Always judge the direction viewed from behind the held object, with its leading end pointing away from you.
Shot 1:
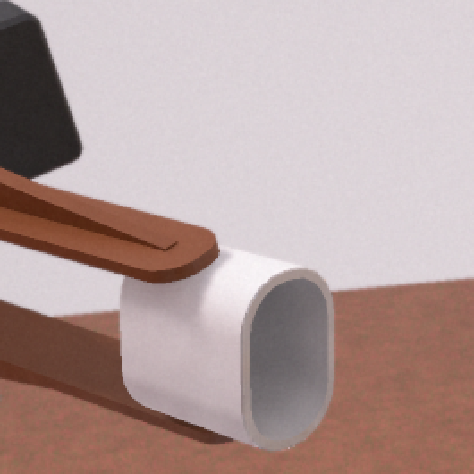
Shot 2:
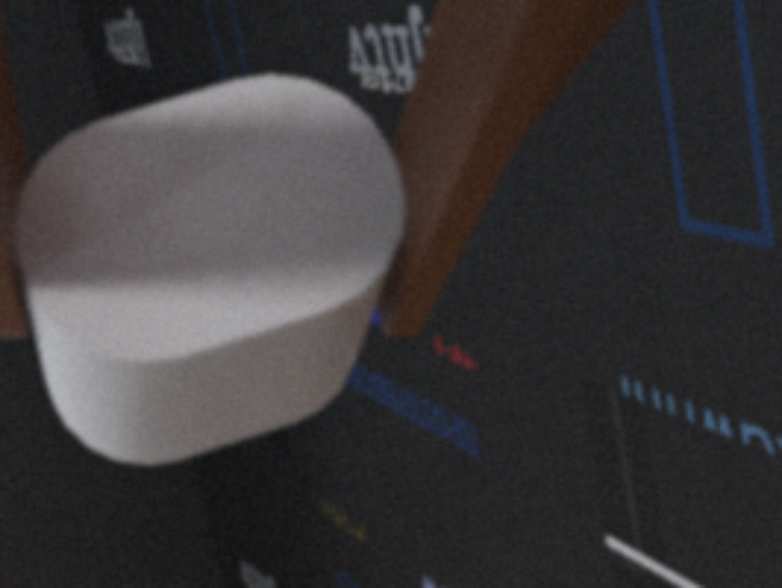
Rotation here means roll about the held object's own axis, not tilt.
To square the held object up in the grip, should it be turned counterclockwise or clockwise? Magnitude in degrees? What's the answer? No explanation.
Clockwise, 19°

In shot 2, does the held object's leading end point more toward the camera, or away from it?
Away
